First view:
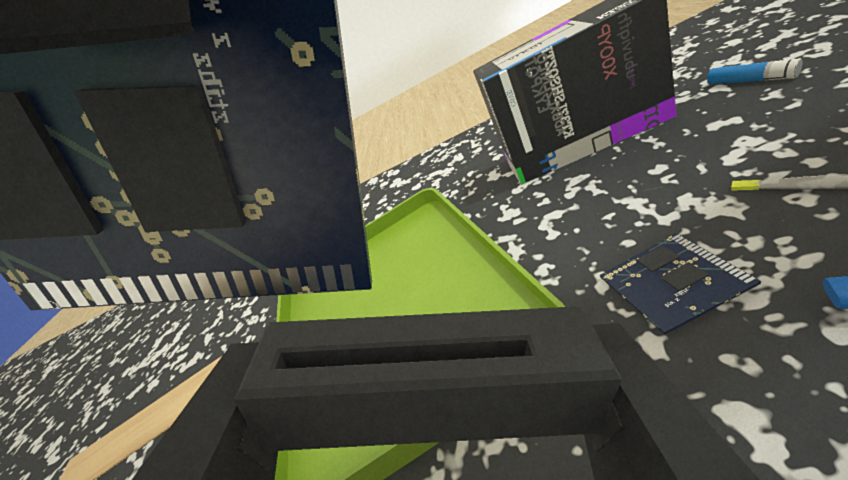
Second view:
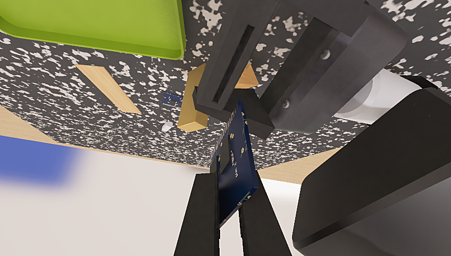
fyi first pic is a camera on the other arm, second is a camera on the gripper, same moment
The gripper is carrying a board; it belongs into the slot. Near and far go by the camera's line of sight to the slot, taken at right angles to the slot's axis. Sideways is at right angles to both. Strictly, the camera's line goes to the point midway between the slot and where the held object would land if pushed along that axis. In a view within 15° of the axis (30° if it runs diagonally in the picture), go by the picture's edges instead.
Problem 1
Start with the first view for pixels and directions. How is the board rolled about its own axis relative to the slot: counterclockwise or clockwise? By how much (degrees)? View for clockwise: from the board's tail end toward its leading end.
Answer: counterclockwise, 2°

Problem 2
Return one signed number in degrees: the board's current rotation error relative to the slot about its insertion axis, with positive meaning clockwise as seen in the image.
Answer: -2

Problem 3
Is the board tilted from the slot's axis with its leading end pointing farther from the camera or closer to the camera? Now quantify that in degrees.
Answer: closer, 1°

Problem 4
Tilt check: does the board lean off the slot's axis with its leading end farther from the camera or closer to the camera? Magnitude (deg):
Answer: closer, 1°

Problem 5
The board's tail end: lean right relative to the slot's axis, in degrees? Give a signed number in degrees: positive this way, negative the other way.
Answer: +2

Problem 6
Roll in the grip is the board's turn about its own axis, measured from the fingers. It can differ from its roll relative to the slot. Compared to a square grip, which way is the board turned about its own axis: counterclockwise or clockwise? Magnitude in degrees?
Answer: clockwise, 24°
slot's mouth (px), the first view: x=403, y=351
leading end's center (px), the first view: x=208, y=296
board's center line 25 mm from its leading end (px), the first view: x=103, y=60
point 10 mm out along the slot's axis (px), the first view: x=399, y=305
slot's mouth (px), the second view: x=230, y=69
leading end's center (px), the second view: x=224, y=131
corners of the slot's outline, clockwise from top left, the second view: x=248, y=24, x=255, y=28, x=217, y=103, x=212, y=101
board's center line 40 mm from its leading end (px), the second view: x=228, y=217
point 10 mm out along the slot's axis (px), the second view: x=232, y=81
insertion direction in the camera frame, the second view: [-0.06, -0.70, 0.71]
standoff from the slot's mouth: 17.9 mm
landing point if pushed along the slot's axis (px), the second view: x=222, y=107
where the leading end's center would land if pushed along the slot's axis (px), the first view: x=254, y=387

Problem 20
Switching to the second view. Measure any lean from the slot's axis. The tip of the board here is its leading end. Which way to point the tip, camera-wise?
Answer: Toward the camera.
